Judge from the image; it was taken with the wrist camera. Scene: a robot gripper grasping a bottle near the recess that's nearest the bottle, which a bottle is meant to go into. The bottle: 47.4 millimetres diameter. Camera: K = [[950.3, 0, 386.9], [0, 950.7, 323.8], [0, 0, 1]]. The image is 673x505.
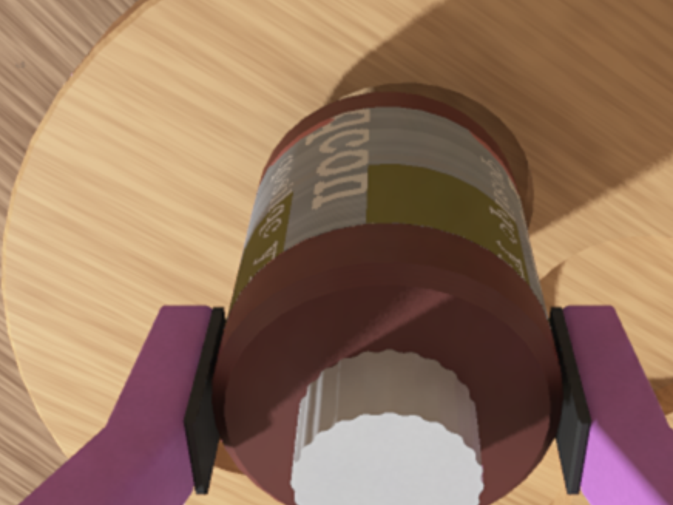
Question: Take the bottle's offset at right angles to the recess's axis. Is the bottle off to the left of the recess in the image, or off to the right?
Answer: It's off to the left.

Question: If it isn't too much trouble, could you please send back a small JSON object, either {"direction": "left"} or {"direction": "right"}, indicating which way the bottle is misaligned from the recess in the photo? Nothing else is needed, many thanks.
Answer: {"direction": "left"}

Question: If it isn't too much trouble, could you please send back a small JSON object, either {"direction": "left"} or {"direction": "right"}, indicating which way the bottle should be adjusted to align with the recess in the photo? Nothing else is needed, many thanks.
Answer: {"direction": "right"}

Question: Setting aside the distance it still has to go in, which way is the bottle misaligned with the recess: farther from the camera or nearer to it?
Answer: Nearer

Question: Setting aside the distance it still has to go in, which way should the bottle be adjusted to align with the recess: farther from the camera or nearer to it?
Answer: Farther

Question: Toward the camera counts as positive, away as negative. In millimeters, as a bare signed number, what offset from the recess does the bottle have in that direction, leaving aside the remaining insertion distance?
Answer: 3
